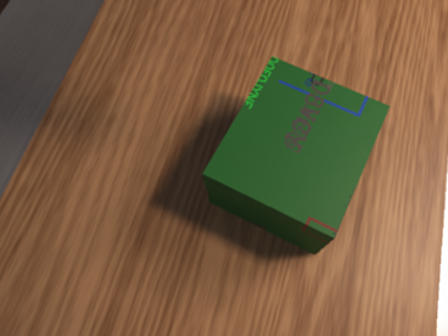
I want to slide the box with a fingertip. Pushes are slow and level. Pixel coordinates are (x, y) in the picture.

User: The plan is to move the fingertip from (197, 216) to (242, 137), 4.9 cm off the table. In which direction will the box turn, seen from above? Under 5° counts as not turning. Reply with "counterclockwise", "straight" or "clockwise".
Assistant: clockwise
